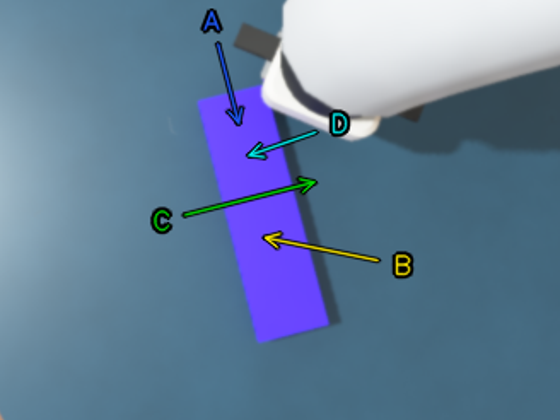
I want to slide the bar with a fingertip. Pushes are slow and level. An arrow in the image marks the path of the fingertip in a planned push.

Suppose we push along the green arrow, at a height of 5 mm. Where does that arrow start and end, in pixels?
From (184, 215) to (314, 182)

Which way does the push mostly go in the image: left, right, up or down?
right

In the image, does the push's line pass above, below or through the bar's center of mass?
Above it

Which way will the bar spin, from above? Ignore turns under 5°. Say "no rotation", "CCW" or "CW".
CW
